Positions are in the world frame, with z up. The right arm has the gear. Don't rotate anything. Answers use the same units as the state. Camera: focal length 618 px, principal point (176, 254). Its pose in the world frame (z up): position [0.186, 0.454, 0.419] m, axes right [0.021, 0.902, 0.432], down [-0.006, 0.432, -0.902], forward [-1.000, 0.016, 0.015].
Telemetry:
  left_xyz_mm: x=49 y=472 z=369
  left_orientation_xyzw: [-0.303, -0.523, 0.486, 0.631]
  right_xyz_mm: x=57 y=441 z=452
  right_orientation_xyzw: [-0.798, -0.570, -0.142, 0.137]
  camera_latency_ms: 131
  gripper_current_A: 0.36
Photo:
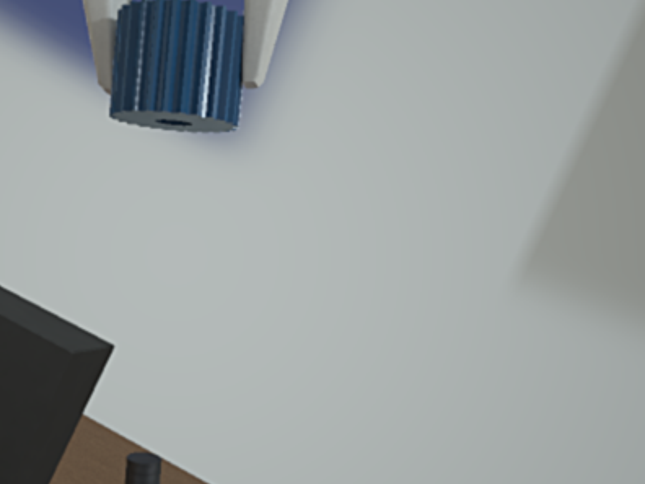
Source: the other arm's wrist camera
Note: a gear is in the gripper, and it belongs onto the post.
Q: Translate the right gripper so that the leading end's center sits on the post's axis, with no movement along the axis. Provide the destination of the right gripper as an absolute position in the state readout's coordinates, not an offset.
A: x=58 y=440 z=452

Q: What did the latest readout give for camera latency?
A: 131 ms
